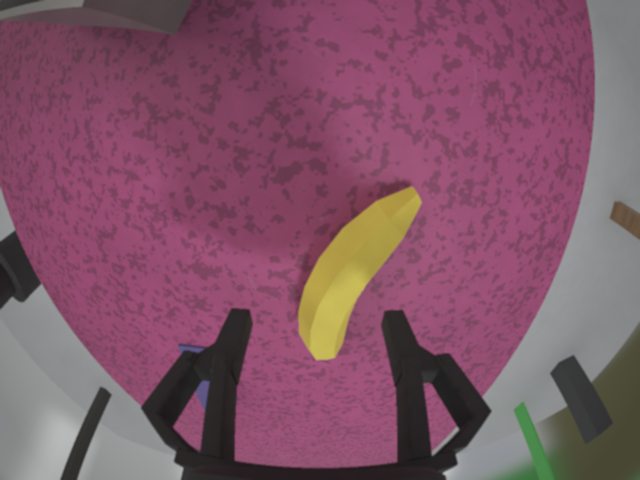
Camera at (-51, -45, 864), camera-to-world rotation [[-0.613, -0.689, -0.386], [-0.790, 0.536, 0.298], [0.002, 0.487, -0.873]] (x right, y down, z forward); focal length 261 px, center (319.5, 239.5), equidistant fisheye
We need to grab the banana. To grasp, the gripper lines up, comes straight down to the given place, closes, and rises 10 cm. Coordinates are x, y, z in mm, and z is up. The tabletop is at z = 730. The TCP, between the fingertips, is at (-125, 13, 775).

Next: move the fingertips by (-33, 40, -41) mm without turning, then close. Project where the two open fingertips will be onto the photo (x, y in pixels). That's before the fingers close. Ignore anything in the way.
(258, 324) and (346, 326)

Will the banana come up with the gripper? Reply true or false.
true

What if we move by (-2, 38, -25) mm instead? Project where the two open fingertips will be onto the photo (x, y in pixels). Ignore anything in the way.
(223, 313) and (323, 317)

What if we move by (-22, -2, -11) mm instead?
(286, 324) and (400, 322)

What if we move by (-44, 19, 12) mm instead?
(282, 384) and (391, 382)

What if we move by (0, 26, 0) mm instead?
(221, 334) and (340, 339)
